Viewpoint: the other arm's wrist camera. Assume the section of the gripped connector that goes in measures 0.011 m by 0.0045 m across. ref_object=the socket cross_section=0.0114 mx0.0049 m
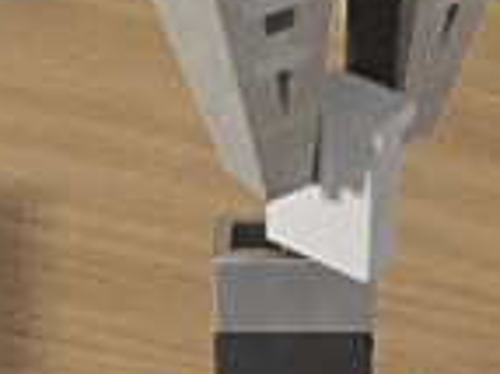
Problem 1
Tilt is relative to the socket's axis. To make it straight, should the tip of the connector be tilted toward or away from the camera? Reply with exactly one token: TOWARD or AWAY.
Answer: TOWARD

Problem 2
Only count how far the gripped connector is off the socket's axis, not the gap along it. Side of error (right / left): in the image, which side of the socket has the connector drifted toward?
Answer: Right

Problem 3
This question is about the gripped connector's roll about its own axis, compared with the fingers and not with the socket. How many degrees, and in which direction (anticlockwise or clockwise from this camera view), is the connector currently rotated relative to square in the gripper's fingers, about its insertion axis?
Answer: 18°, anticlockwise

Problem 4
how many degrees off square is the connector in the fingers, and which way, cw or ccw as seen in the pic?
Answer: 18° ccw

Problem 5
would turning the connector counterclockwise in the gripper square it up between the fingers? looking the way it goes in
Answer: no

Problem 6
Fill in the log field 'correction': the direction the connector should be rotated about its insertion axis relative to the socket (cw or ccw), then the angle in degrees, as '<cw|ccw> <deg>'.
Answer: ccw 36

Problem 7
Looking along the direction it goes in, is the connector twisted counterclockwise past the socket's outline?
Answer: No.

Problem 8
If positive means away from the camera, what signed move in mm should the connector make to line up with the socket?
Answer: +3.3 mm

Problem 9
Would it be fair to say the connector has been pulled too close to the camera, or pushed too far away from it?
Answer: pulled

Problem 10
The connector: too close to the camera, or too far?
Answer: Too close
